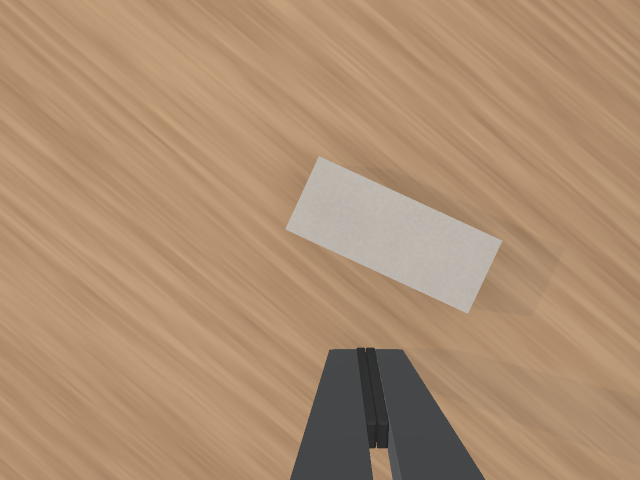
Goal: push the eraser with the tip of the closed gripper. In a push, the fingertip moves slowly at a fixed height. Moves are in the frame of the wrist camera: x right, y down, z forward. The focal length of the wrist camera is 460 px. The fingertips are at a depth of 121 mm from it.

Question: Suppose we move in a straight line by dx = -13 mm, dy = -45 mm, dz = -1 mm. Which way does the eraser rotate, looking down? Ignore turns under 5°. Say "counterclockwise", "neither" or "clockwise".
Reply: clockwise

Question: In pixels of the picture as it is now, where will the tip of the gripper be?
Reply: (314, 187)
